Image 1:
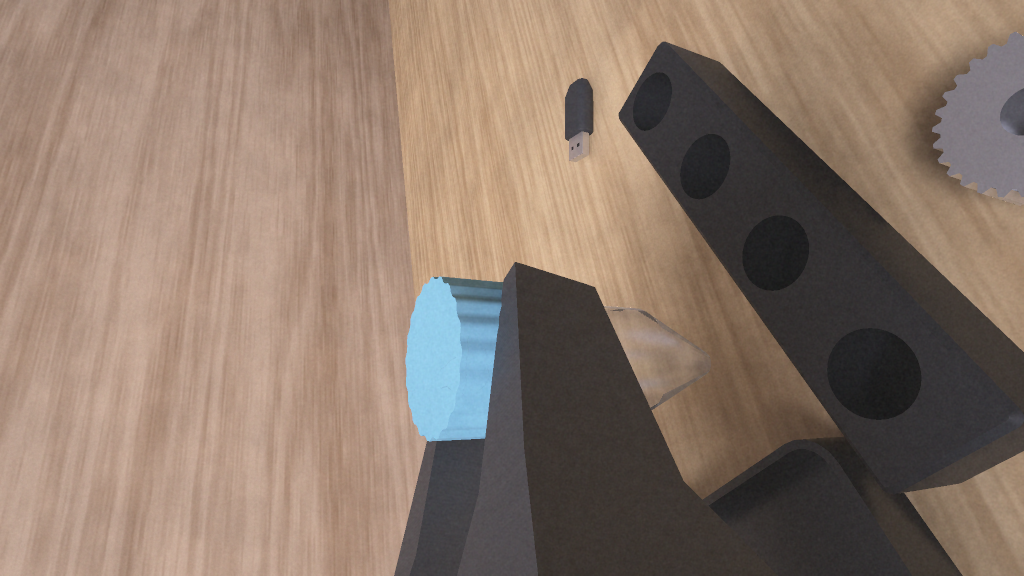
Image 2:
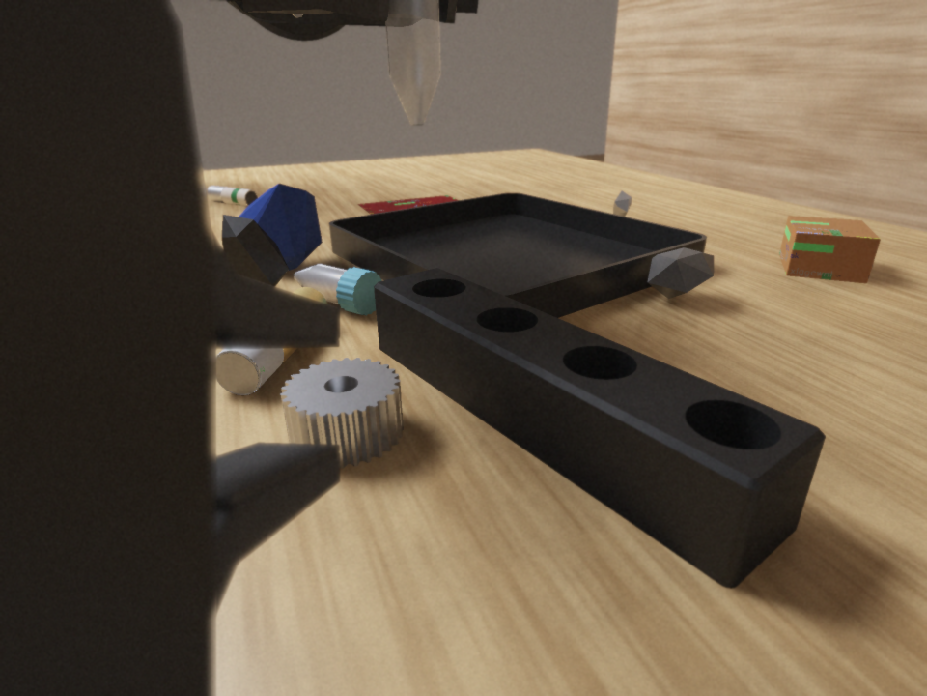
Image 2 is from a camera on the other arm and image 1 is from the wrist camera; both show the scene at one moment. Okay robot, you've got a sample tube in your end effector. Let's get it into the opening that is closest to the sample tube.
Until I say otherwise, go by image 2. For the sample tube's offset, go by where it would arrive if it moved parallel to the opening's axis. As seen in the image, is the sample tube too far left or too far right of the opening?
Too far left
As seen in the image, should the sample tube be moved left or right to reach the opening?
Right
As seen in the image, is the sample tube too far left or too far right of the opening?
Too far left
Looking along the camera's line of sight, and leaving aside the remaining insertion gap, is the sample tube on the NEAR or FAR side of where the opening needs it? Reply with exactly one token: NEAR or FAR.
NEAR
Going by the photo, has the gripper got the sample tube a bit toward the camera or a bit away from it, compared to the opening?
A bit toward the camera, 1.1 mm.
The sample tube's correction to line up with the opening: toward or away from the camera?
Away
